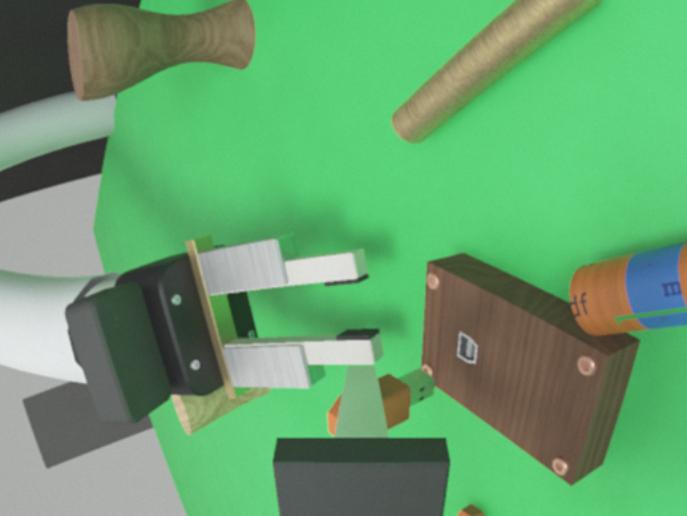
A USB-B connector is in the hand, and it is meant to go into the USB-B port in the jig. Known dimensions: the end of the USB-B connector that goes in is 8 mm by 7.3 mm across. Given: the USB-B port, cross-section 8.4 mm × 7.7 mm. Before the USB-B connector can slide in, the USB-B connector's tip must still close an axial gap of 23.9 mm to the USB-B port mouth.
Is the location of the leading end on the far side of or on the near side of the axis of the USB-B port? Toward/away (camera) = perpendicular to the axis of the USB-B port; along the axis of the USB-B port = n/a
near side
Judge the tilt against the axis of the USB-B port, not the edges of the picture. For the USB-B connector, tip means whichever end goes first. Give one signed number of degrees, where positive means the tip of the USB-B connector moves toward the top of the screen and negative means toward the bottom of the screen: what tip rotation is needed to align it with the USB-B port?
-2.9
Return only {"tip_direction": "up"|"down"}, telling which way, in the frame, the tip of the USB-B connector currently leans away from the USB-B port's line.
{"tip_direction": "up"}
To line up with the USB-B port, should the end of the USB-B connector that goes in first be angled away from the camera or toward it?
toward
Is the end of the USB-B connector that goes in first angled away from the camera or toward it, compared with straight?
away
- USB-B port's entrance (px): [467, 349]
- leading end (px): [426, 382]
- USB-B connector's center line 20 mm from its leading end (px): [379, 405]
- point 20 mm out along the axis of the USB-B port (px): [423, 365]
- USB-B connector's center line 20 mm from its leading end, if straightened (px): [376, 403]
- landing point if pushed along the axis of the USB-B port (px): [479, 361]
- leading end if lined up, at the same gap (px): [414, 369]
